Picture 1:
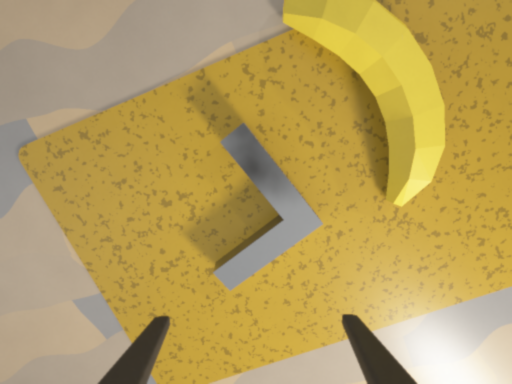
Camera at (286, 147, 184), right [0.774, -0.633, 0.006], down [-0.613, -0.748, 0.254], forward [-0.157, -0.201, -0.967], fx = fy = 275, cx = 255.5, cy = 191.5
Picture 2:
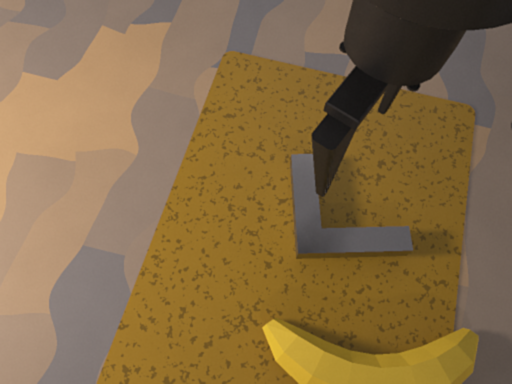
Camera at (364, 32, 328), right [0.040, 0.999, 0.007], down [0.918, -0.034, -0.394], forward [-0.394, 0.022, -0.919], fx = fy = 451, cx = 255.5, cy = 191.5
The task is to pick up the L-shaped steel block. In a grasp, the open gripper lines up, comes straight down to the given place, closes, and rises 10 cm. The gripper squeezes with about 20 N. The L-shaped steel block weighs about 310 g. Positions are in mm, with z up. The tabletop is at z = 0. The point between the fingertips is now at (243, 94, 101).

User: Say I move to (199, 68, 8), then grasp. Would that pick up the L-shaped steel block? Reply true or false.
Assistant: false

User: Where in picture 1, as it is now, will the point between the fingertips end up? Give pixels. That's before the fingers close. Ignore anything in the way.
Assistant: (230, 284)

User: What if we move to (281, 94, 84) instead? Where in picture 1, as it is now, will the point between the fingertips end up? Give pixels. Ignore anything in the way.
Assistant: (330, 236)

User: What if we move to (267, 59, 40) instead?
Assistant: (325, 262)

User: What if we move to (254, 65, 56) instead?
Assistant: (306, 284)

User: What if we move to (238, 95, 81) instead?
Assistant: (245, 289)
